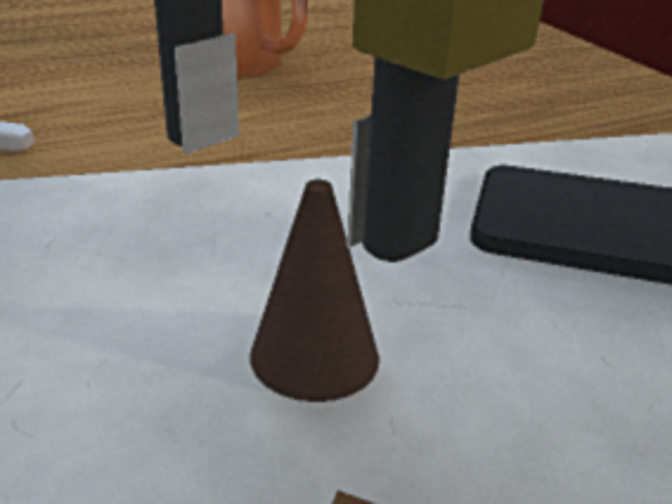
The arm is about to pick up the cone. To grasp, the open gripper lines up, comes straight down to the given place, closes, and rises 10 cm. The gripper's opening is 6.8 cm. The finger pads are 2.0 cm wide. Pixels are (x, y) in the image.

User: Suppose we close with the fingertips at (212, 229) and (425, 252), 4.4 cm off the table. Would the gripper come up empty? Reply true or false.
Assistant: false
